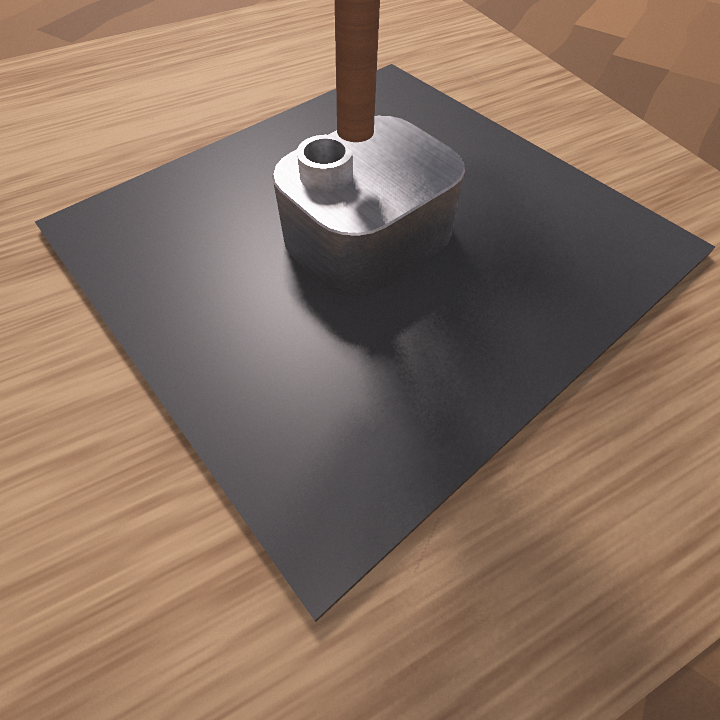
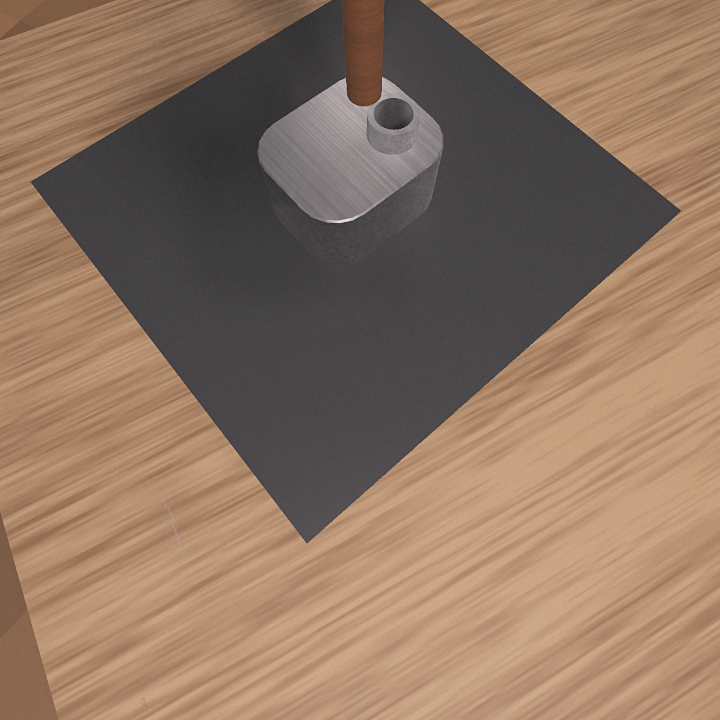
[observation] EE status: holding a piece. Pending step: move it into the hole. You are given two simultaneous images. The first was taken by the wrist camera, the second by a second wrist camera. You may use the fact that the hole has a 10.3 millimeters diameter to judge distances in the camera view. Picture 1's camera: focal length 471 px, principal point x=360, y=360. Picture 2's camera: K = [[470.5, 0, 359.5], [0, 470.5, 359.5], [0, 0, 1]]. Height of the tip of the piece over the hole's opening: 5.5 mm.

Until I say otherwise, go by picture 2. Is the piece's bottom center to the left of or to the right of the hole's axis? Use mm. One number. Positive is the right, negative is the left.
-8

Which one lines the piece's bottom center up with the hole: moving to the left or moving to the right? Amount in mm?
Right, 8 mm

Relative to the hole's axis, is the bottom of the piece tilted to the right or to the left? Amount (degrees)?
Right, 1°

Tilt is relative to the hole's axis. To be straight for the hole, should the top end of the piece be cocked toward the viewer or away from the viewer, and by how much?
Away from the viewer, 2°

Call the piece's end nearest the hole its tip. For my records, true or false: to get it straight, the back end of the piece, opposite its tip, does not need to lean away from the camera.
False
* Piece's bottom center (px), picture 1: x=355, y=132
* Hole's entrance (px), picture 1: x=324, y=151
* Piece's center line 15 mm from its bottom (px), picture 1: x=356, y=62
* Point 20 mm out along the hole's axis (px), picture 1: x=318, y=63
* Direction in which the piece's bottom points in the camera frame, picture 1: [-0.02, 0.57, 0.82]
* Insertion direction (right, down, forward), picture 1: [0.00, 0.54, 0.84]
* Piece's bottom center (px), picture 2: x=364, y=92
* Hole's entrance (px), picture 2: x=393, y=113
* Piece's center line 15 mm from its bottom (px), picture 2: x=363, y=35
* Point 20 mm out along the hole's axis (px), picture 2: x=399, y=39
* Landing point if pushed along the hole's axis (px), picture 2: x=364, y=110
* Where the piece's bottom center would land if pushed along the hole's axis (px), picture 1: x=355, y=153
